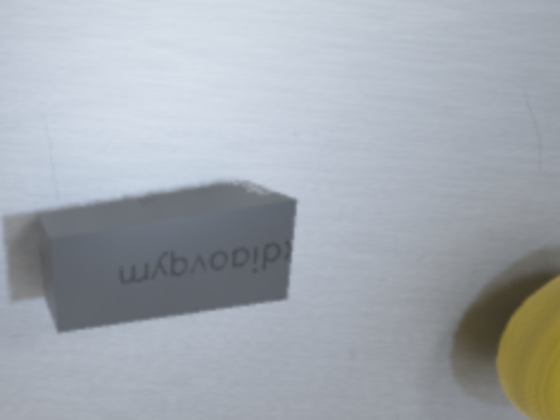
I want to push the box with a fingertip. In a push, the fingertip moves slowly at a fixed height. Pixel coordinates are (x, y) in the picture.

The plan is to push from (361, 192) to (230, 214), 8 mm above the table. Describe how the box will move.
It slides along with almost no turn.
